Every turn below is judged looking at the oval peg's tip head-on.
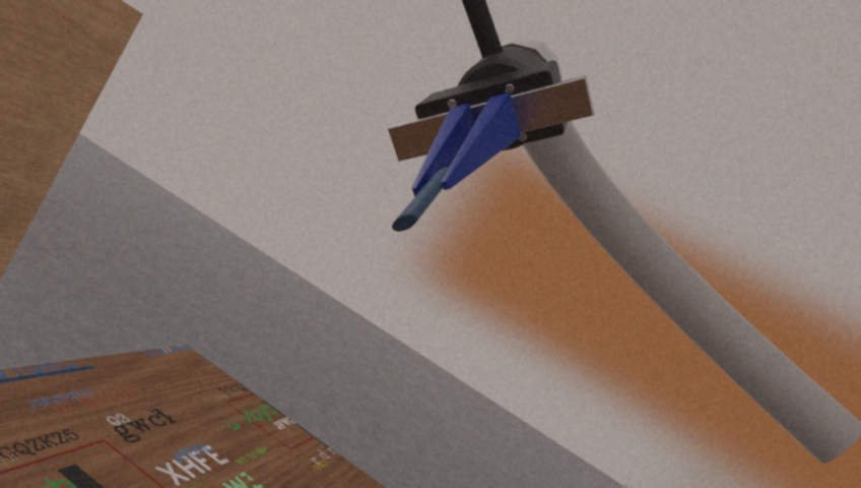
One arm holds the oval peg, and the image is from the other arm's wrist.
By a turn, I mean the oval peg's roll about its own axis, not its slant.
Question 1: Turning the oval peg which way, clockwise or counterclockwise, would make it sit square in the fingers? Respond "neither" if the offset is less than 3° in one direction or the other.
clockwise

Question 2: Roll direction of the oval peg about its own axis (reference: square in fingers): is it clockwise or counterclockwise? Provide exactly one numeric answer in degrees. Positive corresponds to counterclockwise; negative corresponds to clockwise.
16
